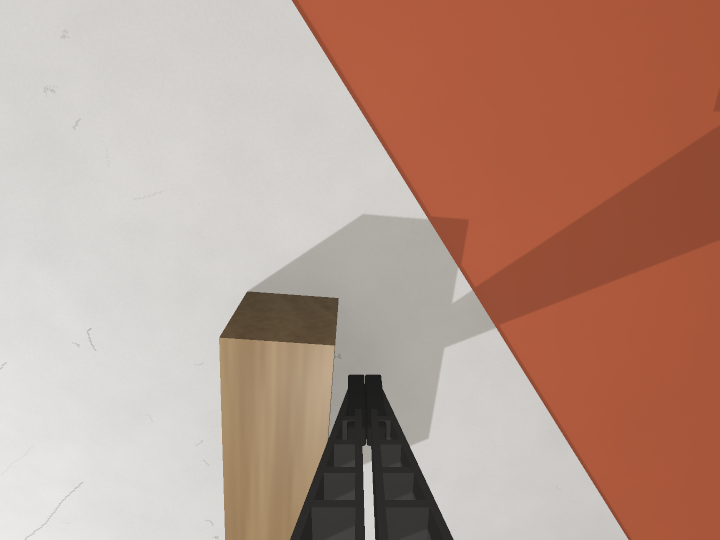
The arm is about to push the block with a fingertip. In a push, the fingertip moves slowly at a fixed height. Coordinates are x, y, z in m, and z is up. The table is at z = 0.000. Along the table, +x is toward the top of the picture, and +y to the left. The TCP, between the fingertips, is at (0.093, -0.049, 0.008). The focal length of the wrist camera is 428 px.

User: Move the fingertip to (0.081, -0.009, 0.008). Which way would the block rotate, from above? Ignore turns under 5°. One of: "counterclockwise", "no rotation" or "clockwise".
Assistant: counterclockwise

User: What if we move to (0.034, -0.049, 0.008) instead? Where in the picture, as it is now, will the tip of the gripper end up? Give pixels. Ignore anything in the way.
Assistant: (364, 491)
